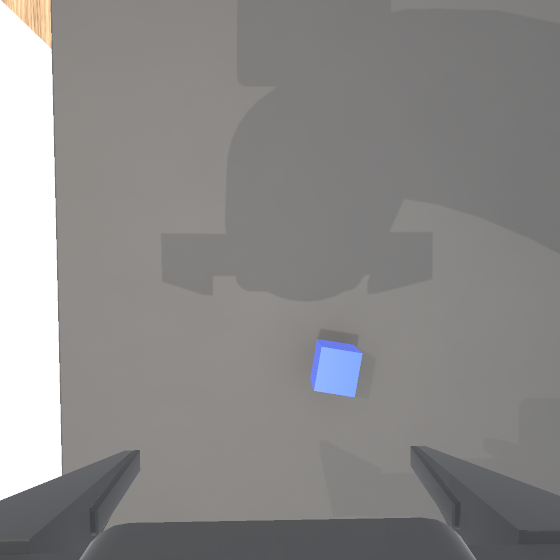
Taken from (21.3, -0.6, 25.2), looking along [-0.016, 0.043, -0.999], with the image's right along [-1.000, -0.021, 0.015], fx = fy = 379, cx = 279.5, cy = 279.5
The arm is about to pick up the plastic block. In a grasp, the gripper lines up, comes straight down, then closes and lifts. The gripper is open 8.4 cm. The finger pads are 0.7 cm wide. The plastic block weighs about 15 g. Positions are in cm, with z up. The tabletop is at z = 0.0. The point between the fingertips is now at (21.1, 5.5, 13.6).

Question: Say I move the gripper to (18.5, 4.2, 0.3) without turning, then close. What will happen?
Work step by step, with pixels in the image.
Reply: Open fingertips: (251, 336) and (378, 335)
Their height above the table: 0.3 cm
Way in: clear.
The fingers overlap it by 2.1 cm from their tips.
They meet a corner or a slope.
That's too steep for friction to hold.
Answer: It slips out as the fingers close.

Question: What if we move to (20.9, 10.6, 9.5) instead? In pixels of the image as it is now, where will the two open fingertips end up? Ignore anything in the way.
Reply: (179, 526) and (376, 523)

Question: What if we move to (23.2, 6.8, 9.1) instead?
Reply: (127, 436) and (322, 433)

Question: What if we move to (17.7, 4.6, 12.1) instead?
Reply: (252, 413) and (489, 409)
